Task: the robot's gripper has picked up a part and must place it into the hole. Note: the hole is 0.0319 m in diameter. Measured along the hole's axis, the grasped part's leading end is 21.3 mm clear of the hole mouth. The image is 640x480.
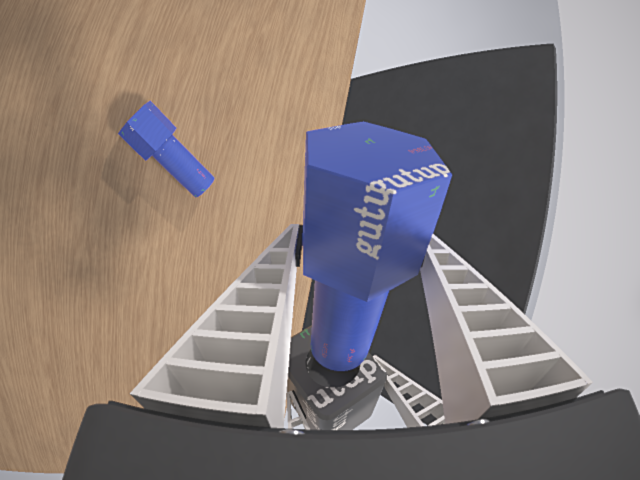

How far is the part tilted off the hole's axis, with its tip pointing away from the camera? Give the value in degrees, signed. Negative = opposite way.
-1
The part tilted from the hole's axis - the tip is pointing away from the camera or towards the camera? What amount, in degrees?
towards, 1 degree
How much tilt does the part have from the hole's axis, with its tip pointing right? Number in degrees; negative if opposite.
-4
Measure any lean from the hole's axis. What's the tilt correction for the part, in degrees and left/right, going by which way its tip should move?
4° right
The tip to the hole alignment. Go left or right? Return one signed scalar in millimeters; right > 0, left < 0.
-3.1
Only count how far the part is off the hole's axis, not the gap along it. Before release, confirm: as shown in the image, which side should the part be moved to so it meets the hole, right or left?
Left
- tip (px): [339, 345]
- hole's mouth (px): [333, 362]
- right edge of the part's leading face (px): [368, 347]
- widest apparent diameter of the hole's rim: 55 px
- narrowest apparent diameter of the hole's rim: 48 px
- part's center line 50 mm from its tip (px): [352, 283]
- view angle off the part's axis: 31 degrees
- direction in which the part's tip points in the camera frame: [-0.06, 0.75, 0.66]
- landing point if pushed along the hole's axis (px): [338, 362]
